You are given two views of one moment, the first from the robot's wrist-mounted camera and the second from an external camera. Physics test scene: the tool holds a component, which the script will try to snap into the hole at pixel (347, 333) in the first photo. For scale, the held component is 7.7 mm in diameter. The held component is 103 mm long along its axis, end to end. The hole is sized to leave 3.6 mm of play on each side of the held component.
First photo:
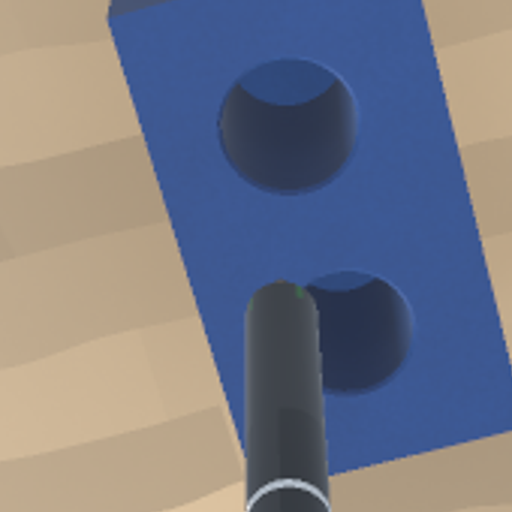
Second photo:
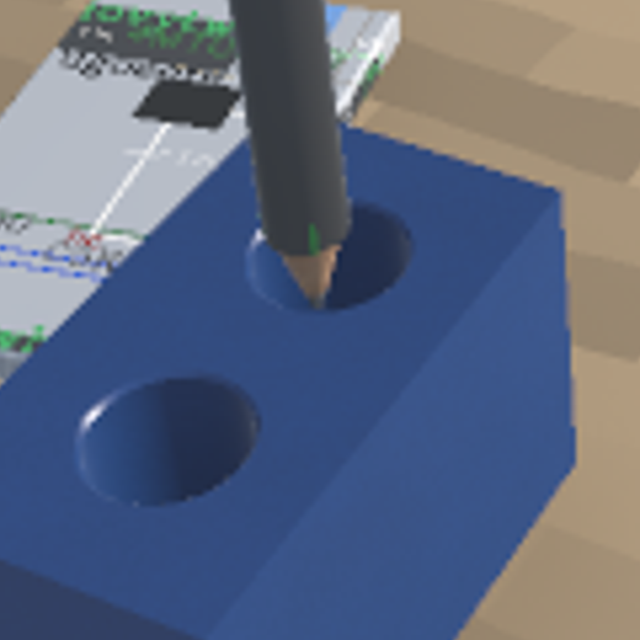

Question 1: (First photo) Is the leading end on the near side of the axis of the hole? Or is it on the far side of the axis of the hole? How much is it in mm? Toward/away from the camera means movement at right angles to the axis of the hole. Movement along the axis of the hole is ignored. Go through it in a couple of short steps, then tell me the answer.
The first photo: leading end at (280, 281), hole at (347, 333)
The second photo: leading end at (317, 306), hole at (329, 254)
Let g be the gap along the axis, d the offset away from the first photo's camera, and s the offset to the right in the first photo
s ≈ -7.3 mm
In the first photo it looks -6.5 mm out along the axis: 0.39 g + 0.92 d + 0.03 s = -6.5
In the second photo it looks -4.5 mm out along the axis: 0.75 g + 0.43 d + 0.5 s = -4.5
Solving: g = 3.7 mm, d = -8.4 mm
Final answer: 8.4 mm to the near side
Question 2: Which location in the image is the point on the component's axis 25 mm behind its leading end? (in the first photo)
(283, 373)
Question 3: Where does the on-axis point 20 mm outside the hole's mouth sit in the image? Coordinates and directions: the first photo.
(354, 407)
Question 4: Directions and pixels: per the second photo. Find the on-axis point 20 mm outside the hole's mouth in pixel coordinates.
(308, 89)
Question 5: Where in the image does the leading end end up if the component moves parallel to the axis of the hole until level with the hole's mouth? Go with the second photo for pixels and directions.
(321, 336)
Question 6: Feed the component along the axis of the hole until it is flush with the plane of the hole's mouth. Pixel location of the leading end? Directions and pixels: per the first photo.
(280, 269)
